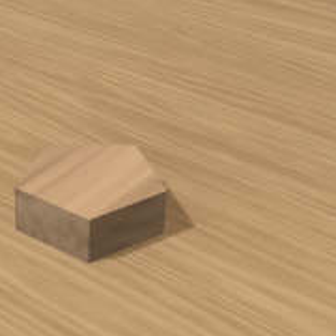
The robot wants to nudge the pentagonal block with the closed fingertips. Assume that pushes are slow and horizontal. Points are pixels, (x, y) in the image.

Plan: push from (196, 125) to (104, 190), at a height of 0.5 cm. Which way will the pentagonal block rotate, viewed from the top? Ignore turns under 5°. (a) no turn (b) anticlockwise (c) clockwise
a
